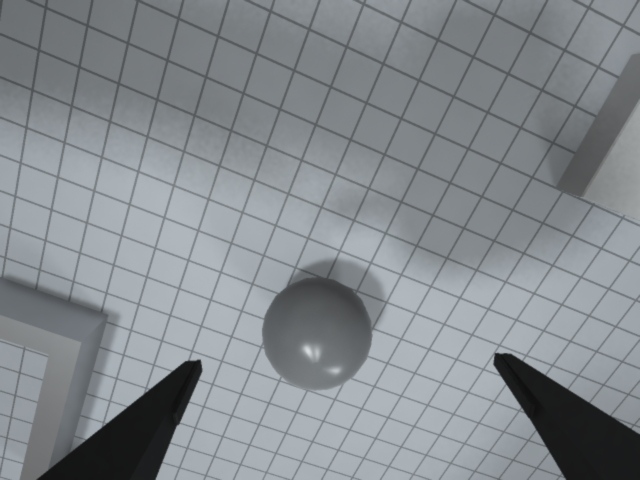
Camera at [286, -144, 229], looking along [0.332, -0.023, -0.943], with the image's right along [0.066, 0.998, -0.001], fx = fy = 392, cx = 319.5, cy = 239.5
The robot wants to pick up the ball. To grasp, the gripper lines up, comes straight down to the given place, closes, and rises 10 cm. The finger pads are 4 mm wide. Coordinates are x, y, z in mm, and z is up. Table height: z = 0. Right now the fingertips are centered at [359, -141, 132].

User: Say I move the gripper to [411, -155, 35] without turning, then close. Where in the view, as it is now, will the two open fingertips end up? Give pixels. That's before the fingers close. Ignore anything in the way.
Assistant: [241, 335] and [391, 332]

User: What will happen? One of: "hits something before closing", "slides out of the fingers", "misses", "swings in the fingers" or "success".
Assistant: success

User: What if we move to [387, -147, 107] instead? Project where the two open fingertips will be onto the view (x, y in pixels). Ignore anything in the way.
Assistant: [216, 386] and [444, 381]

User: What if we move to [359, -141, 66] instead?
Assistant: [243, 273] and [433, 269]
